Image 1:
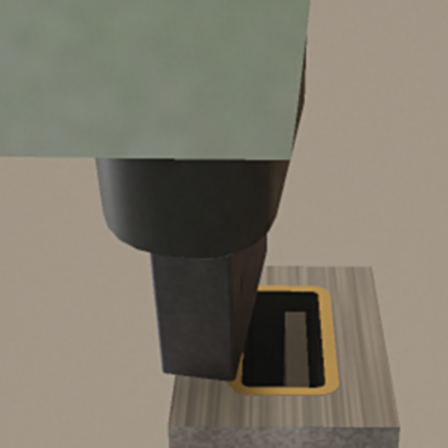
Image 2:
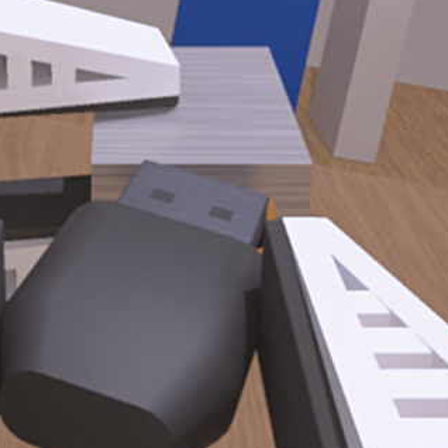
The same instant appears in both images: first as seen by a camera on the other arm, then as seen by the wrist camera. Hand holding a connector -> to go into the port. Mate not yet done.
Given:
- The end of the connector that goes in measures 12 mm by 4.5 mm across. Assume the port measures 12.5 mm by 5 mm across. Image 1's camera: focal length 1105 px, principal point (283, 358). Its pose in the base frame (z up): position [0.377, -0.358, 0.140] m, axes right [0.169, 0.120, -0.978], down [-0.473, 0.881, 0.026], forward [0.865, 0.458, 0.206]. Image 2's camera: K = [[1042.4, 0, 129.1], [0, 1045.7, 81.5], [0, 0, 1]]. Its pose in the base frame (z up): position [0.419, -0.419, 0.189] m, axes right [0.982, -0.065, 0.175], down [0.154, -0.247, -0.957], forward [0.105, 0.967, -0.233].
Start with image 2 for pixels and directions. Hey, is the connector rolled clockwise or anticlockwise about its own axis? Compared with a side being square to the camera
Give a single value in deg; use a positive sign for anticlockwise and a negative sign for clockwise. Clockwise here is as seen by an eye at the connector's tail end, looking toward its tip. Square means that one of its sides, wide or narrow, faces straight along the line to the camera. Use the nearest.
13

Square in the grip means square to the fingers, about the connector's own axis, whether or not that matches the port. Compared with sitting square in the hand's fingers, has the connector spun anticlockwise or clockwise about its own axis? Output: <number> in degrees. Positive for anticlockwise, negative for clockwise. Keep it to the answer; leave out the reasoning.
-9

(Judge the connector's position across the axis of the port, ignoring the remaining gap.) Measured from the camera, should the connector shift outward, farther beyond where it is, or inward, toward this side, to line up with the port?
Outward

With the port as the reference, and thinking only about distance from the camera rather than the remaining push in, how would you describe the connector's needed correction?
Further from the camera

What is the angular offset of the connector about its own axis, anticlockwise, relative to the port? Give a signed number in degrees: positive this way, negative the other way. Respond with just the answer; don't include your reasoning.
-9

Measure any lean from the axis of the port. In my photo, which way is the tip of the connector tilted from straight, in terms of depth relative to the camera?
Away from the camera

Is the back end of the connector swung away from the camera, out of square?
No

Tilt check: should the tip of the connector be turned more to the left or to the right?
left

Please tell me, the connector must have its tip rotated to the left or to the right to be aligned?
To the left.
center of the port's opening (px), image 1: (282, 336)
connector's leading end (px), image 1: (217, 309)
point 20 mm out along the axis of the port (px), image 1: (287, 18)
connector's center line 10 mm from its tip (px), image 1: (211, 184)
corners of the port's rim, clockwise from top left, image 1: (245, 291), (318, 291), (326, 388), (241, 388)
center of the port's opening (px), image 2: (200, 225)
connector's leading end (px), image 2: (202, 197)
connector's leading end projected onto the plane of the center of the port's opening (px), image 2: (200, 187)
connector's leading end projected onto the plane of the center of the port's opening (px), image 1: (218, 336)

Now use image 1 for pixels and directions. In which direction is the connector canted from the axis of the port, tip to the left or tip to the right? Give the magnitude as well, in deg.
1° right

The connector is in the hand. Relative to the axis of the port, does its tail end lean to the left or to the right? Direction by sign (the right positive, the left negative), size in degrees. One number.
-1

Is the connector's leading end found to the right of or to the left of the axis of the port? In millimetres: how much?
4.1 mm left
